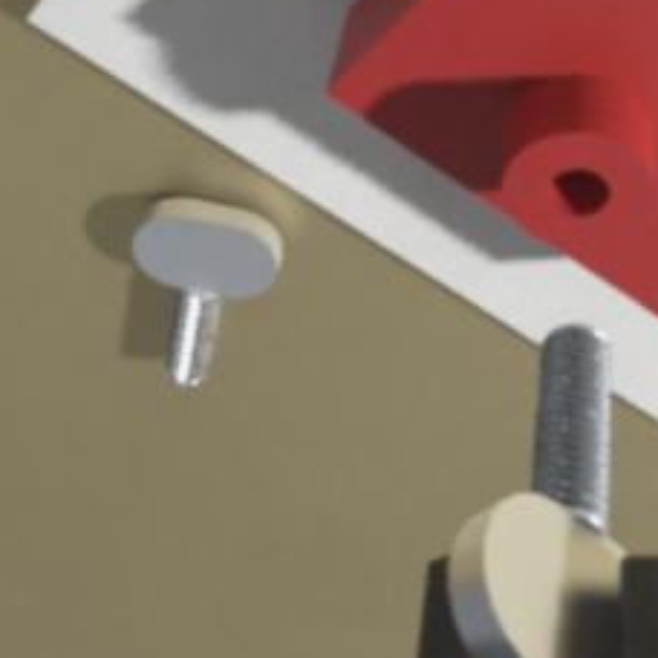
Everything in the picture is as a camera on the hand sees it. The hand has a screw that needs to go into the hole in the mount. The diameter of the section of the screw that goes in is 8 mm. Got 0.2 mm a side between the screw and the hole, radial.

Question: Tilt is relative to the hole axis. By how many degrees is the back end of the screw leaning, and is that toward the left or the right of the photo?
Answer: 1.6°, toward the left.
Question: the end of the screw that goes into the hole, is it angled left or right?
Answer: right
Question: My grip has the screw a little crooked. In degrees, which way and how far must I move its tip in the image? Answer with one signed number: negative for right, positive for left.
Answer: 1.6°
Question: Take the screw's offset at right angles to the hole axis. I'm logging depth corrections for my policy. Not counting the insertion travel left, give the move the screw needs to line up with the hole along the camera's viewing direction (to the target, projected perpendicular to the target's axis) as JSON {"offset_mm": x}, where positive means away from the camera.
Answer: {"offset_mm": 3.6}
